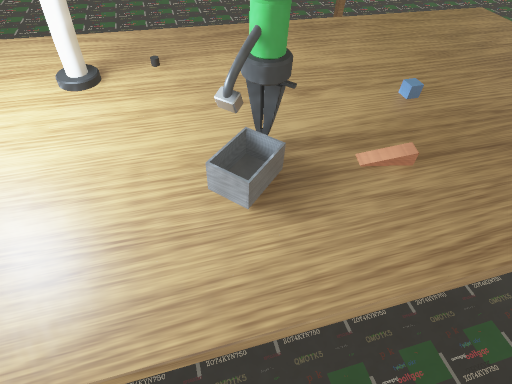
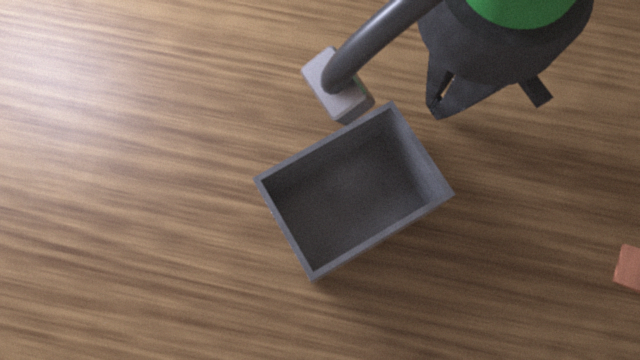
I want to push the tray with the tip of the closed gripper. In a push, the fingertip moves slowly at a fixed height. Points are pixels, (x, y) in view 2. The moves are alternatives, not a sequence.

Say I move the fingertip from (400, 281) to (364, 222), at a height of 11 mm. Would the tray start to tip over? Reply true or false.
false

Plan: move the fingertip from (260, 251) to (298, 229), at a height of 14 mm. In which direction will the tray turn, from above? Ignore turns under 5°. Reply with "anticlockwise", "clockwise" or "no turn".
no turn

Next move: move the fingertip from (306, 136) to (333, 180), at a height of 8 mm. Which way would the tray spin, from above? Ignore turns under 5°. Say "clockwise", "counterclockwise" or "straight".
straight

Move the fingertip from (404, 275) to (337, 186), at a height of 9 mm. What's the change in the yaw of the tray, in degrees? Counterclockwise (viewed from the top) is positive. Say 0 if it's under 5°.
0

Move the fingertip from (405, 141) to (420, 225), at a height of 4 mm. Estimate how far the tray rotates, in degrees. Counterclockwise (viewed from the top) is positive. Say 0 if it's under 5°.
-17

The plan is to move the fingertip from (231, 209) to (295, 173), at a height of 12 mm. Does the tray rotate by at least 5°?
Yes

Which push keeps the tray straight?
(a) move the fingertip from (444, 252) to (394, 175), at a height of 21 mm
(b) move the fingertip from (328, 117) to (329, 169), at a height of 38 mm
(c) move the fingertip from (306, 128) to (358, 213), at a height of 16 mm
(c)
